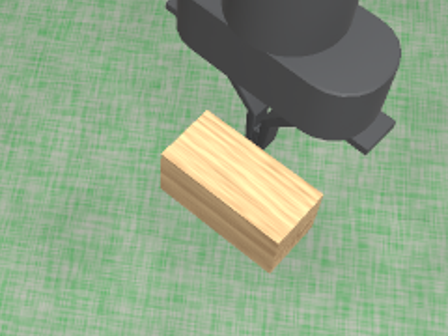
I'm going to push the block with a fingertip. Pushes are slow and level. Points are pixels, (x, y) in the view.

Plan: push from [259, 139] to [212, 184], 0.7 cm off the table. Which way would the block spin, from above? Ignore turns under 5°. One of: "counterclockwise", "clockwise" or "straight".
counterclockwise
